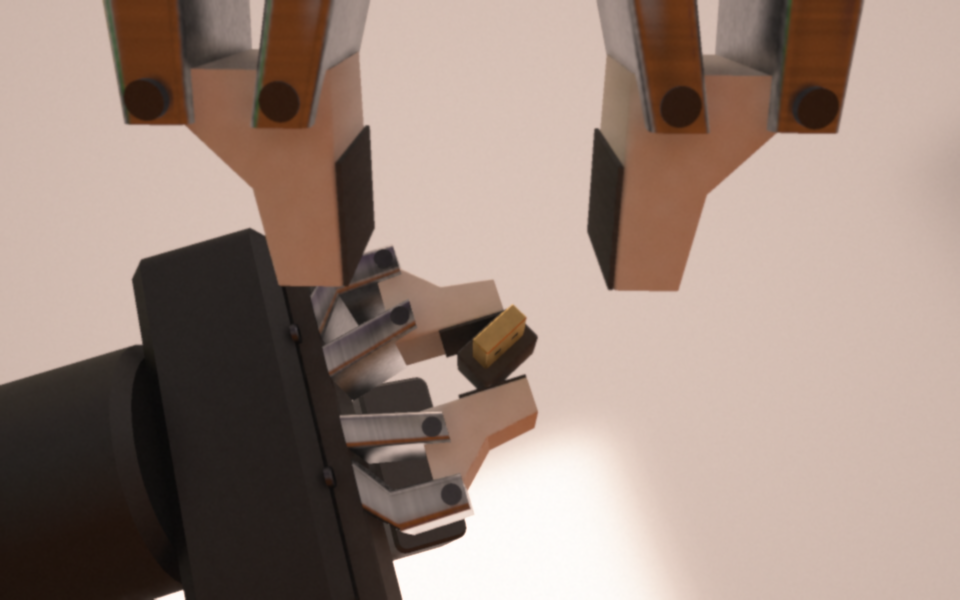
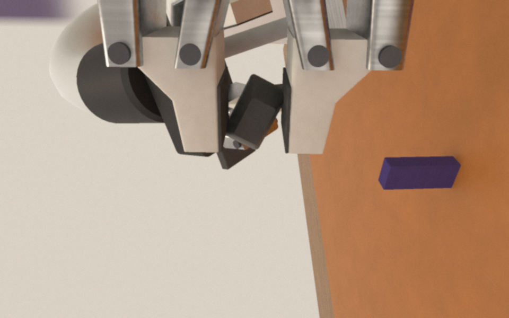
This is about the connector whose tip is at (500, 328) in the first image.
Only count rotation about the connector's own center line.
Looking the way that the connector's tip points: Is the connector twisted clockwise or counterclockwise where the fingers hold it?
Clockwise
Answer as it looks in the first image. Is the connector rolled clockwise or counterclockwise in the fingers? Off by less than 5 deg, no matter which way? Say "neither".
Counterclockwise
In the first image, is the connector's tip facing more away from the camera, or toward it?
Toward
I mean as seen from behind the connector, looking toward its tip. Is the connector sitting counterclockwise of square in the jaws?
No
